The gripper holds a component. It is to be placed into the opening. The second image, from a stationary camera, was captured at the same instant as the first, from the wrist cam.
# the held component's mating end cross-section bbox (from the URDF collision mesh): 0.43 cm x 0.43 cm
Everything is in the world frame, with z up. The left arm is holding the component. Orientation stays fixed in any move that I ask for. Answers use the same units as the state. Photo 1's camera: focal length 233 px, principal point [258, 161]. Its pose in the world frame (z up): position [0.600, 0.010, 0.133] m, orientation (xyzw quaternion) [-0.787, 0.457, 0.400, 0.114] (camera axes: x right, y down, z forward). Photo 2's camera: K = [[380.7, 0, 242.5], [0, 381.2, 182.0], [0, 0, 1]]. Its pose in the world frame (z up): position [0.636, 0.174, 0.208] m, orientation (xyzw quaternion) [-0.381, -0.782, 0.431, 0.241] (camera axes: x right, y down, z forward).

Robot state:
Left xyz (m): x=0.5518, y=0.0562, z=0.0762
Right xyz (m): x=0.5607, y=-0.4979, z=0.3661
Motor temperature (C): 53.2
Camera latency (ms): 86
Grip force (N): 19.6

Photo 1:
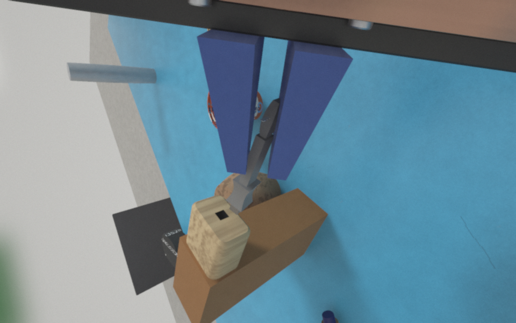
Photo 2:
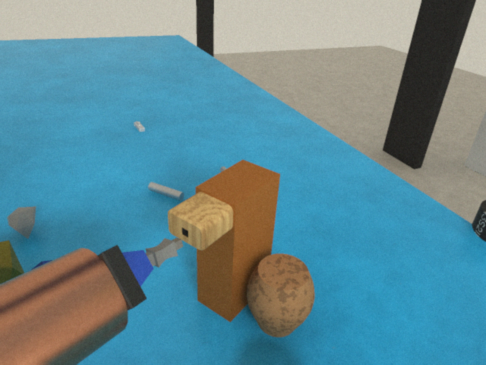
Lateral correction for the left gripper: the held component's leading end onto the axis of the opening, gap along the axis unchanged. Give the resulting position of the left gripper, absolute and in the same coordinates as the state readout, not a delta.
x=0.5518, y=0.0579, z=0.0819
